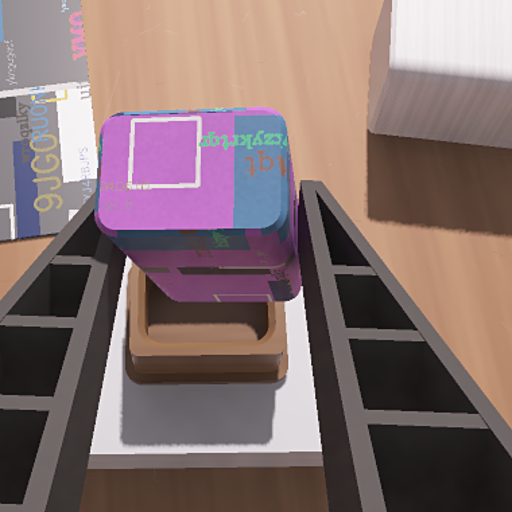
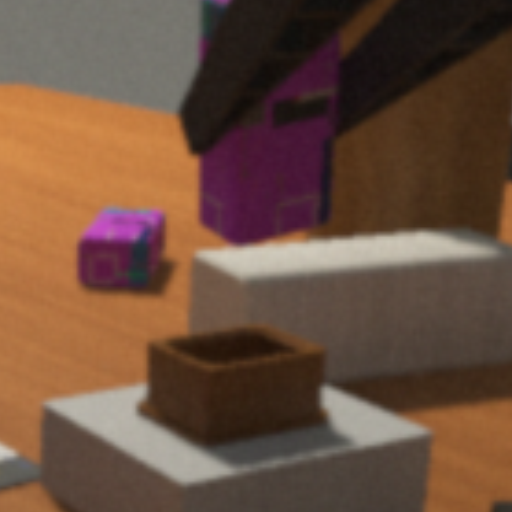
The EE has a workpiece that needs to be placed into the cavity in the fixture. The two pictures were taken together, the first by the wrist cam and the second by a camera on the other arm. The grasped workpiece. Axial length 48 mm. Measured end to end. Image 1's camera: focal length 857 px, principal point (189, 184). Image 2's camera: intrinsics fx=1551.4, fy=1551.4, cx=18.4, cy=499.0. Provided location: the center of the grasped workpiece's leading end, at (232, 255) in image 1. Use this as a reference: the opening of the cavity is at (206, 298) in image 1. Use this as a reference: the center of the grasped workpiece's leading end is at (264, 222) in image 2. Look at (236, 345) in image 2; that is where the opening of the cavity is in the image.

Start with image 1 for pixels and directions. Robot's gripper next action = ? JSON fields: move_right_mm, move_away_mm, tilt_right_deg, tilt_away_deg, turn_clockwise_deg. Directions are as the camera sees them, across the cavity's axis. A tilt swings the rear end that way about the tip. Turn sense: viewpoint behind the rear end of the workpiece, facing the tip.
{"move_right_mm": -4.7, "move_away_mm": 0.7, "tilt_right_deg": 8, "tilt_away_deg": 9, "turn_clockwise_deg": -3}
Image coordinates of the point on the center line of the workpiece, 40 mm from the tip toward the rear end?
(199, 189)
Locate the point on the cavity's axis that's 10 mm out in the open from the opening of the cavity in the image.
(206, 281)
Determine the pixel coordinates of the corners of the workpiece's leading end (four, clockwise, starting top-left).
(171, 214), (297, 212), (297, 298), (168, 298)
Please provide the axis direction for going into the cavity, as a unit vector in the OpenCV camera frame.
[0.01, 0.45, 0.89]
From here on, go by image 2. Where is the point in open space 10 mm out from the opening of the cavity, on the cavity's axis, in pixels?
(239, 300)
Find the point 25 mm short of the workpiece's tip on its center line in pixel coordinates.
(267, 107)
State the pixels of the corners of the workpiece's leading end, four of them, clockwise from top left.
(197, 222), (289, 198), (331, 223), (237, 249)
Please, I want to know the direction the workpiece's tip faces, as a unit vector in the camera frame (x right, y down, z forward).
[0.06, 0.83, 0.56]
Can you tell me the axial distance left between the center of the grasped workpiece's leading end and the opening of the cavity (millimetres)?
26.3 mm
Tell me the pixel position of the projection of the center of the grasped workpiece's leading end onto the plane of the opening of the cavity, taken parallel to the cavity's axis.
(256, 343)
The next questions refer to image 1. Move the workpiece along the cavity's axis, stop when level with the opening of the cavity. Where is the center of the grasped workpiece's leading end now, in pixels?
(228, 302)
